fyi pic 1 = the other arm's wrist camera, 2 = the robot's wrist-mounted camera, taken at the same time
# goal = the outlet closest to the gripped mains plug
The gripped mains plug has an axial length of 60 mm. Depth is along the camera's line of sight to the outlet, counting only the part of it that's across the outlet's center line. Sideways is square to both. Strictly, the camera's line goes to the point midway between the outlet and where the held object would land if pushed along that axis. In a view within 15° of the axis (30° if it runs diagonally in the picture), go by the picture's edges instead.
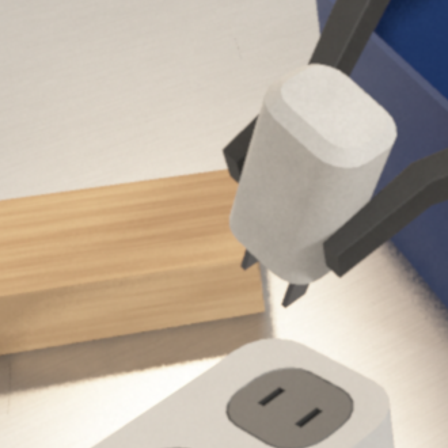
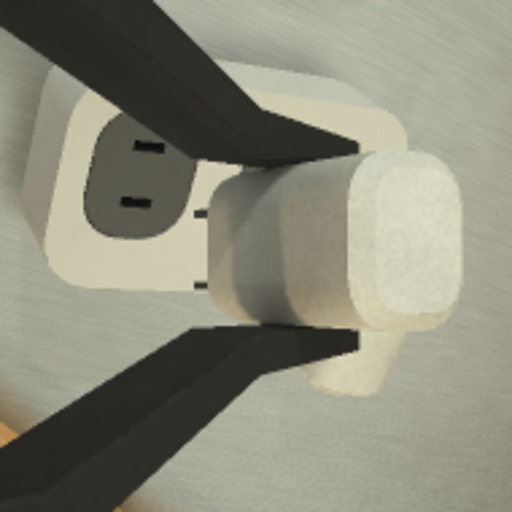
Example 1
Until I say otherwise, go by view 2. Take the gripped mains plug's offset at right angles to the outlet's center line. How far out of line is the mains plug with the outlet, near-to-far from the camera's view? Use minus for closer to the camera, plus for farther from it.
-0.9 mm

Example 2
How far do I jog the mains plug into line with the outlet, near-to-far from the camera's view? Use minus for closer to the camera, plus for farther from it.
+0.9 mm

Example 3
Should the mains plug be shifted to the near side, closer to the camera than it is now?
No

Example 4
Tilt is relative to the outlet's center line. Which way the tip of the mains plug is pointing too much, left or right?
It points too much to the left.

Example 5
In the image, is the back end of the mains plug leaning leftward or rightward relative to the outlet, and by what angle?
Rightward, 21°

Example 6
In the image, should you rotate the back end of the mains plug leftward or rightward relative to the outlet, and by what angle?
Leftward, 21°

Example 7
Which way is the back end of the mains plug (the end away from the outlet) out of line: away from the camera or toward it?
Toward it
